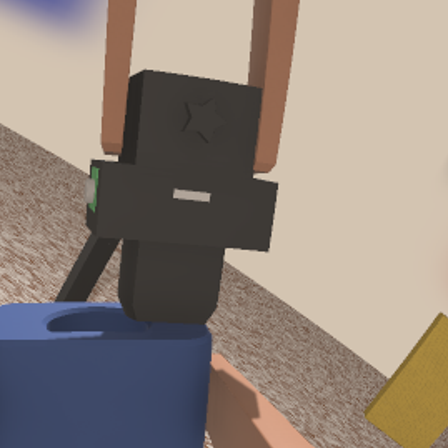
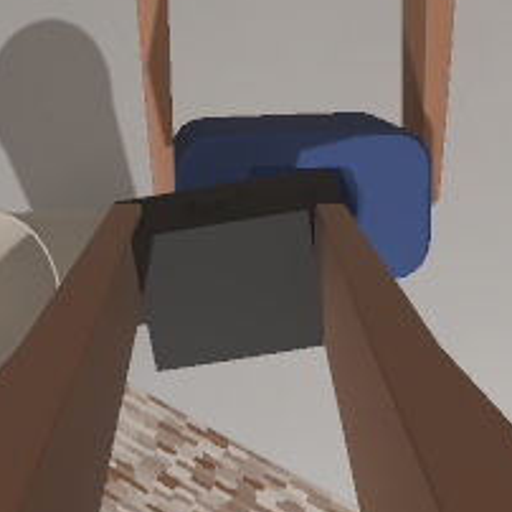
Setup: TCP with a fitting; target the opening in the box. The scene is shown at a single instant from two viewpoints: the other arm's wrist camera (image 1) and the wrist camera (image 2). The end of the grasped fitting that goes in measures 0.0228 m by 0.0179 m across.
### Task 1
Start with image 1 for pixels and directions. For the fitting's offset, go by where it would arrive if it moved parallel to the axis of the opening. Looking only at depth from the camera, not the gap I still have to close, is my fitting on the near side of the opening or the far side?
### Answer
It's on the far side.

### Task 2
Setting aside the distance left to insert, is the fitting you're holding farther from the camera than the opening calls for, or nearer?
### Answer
Farther

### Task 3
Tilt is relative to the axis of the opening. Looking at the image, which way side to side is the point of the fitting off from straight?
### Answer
Left

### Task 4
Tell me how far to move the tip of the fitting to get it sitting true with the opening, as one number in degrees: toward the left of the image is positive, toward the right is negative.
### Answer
-5°

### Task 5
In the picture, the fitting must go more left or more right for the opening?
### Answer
More left

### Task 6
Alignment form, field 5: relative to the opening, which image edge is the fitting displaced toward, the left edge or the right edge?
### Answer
Right edge

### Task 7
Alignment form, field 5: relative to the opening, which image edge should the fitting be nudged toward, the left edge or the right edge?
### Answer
Left edge
